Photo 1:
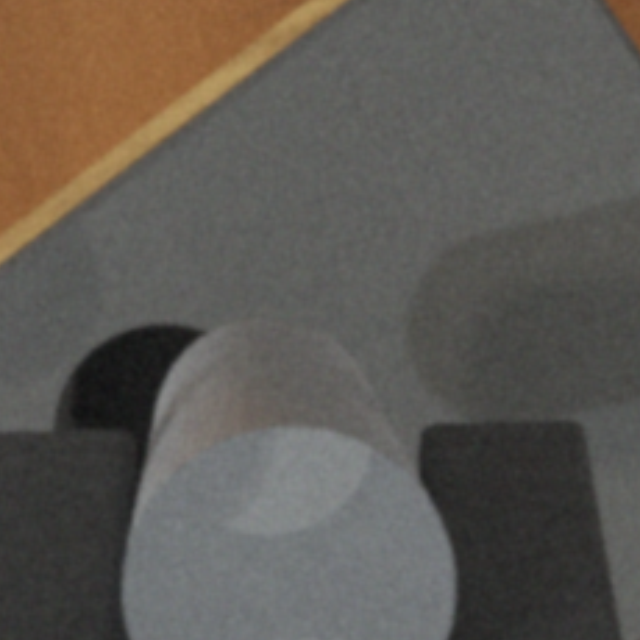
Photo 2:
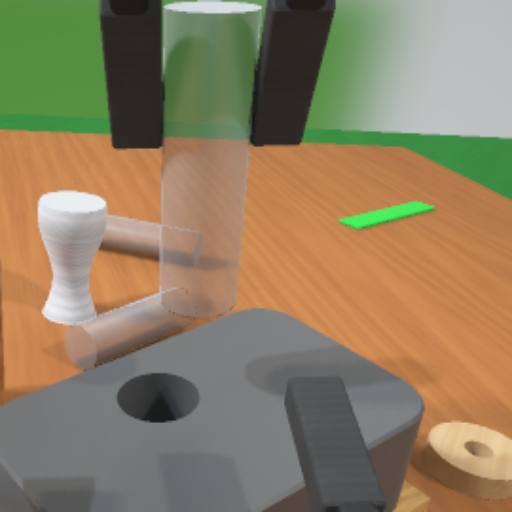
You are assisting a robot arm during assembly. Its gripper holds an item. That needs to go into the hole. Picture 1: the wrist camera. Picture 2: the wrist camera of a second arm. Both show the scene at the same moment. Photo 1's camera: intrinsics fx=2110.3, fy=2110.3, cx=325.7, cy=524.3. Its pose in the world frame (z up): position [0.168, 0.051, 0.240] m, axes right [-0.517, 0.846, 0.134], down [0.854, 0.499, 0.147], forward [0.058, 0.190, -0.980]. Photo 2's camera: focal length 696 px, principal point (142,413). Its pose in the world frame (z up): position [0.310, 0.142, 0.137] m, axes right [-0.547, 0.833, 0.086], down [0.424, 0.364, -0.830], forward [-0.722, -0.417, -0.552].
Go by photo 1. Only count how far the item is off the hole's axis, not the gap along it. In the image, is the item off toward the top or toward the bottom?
Top

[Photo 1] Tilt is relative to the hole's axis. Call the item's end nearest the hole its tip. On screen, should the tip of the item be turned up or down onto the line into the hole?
up

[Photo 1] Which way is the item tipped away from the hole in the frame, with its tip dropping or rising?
dropping

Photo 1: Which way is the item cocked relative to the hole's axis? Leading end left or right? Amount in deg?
1 degree left

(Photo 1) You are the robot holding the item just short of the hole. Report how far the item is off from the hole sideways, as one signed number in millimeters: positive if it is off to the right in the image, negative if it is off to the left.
+9.3 mm

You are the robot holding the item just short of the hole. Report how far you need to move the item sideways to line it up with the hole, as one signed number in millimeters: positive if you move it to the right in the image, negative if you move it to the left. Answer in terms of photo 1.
-9.3 mm
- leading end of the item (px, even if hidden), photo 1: (265,425)
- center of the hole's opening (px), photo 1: (165,435)
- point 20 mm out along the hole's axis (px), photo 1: (154,478)
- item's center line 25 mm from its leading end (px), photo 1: (273,478)
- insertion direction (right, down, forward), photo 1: [-0.03, -0.22, 0.97]
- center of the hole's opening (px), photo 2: (158,396)
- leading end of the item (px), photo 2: (197,302)
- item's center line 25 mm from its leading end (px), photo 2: (203,196)
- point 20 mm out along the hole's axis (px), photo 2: (157,327)
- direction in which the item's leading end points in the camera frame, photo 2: [0.00, 0.81, 0.59]
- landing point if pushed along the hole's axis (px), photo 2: (194,384)
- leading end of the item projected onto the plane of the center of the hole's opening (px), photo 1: (264,379)
